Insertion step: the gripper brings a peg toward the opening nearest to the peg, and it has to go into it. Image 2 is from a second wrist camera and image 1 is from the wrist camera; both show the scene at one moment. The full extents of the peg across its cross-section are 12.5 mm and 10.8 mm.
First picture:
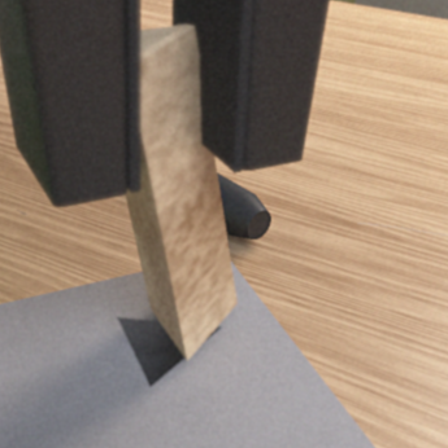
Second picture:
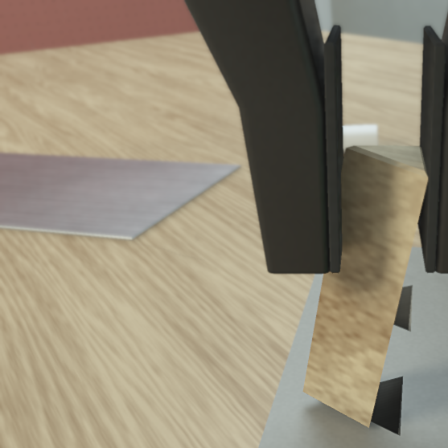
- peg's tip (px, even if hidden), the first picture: (192, 326)
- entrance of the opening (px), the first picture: (163, 342)
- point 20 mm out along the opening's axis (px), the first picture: (157, 215)
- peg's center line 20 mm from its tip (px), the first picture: (168, 205)
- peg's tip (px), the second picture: (346, 400)
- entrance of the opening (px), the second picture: (375, 401)
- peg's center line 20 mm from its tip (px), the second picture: (368, 295)
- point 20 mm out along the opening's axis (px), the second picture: (382, 295)
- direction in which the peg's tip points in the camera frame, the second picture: [-0.19, 0.88, 0.42]
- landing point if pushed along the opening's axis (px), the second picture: (346, 403)
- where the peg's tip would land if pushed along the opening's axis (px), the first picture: (192, 329)
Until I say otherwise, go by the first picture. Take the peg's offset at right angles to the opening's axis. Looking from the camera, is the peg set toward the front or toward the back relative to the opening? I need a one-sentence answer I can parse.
It is set toward the back.
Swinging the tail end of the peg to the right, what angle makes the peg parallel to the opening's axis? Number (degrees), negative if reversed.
7
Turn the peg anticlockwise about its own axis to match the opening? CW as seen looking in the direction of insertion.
no
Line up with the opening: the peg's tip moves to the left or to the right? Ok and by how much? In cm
0.40 cm left
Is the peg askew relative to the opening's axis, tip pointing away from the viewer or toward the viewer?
away
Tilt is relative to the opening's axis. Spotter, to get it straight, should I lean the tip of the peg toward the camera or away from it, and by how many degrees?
Toward the camera, 2°
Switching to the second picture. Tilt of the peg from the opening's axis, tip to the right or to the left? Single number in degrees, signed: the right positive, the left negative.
-8
